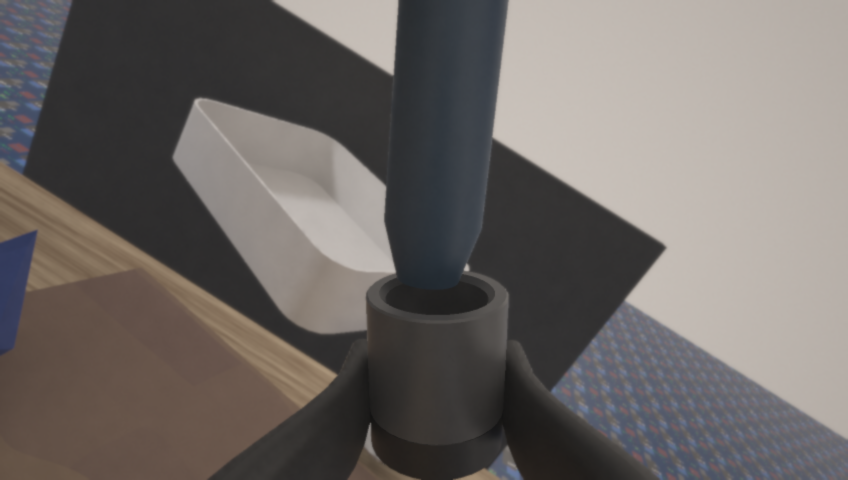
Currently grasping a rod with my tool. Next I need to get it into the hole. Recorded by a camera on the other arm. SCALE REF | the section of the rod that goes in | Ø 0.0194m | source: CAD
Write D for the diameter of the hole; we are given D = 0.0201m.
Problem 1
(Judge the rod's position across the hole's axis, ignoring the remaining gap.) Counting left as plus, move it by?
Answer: -2 mm
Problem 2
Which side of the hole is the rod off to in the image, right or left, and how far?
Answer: Left, 2 mm
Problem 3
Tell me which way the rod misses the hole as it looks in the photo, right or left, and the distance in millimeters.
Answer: Left, 2 millimeters
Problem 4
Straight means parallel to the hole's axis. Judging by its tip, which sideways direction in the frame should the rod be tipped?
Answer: Right
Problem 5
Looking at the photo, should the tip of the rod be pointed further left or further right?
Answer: It should be pointed further right.
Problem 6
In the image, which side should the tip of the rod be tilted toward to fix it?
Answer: Right
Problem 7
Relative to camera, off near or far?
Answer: Far
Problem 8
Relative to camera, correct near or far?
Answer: Near
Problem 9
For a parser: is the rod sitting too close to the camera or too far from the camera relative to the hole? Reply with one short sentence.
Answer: It is too far from the camera.
